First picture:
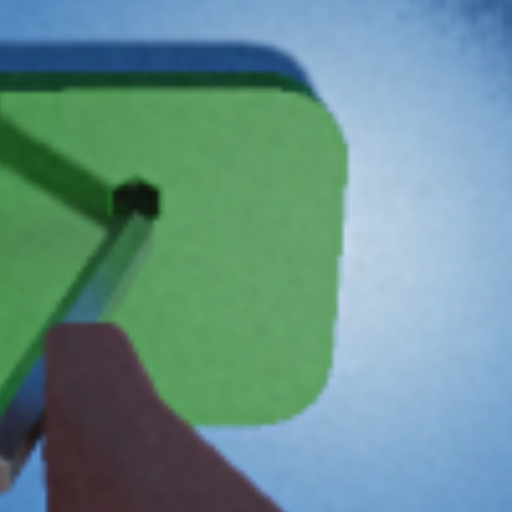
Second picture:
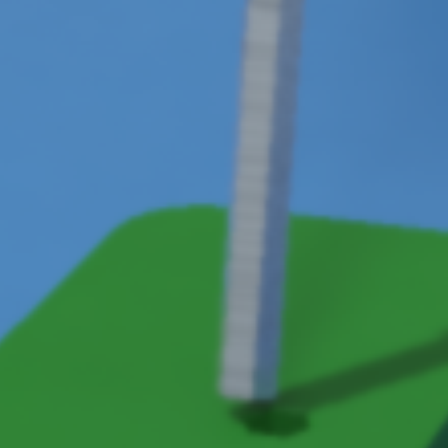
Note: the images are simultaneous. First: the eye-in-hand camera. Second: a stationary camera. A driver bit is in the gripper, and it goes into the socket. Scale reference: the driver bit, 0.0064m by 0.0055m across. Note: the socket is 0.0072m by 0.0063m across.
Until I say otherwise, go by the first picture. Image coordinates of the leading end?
[135, 232]
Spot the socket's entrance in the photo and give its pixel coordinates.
[135, 203]
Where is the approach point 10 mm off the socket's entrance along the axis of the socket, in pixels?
[141, 228]
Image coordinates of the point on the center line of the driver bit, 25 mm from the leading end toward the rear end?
[90, 302]
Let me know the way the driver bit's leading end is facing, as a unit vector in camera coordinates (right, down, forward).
[0.30, -0.39, 0.87]
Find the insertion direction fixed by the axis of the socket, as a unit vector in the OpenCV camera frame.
[0.01, -0.40, 0.92]
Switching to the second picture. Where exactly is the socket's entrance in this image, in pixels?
[278, 420]
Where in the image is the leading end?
[245, 398]
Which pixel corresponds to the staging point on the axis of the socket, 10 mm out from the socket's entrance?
[276, 329]
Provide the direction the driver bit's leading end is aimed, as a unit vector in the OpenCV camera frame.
[-0.07, 0.99, 0.09]
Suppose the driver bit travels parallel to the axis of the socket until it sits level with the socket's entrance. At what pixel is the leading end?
[245, 415]
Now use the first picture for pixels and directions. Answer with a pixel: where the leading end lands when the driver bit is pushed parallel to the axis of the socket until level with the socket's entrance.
[134, 227]
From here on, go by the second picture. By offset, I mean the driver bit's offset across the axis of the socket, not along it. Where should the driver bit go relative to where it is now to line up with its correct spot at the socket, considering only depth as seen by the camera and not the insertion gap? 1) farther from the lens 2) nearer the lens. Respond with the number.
2
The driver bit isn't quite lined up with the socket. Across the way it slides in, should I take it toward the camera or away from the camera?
toward
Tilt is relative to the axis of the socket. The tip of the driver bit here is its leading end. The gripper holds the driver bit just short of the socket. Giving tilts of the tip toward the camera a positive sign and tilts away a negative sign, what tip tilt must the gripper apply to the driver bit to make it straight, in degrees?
-16°
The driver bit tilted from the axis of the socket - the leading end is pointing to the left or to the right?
Left
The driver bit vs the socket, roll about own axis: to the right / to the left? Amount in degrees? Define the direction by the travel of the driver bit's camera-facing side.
1° left
